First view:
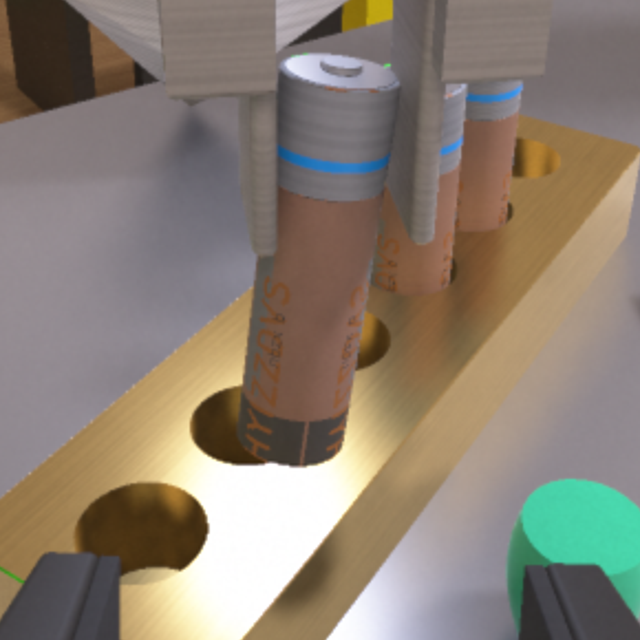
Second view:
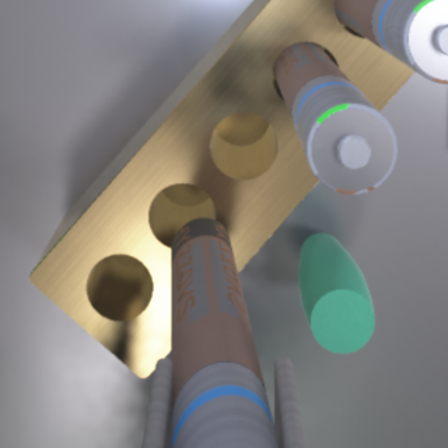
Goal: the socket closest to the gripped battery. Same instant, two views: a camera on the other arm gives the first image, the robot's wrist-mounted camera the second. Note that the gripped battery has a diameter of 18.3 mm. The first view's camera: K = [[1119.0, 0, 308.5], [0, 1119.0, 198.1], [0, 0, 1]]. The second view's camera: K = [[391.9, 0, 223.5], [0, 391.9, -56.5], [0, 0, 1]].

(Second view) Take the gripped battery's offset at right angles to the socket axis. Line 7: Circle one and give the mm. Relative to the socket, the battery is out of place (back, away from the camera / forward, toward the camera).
Back, away from the camera, 7 mm

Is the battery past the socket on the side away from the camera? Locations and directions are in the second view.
Yes

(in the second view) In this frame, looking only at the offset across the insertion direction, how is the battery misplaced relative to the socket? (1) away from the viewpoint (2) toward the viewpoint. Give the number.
1

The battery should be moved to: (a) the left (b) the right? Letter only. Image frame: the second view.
a

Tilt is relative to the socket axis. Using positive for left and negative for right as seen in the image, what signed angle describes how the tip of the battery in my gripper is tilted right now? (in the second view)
6.8°

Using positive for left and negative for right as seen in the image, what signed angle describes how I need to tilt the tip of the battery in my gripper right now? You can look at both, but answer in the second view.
-6.8°

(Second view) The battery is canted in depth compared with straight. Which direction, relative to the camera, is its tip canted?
Away from the camera
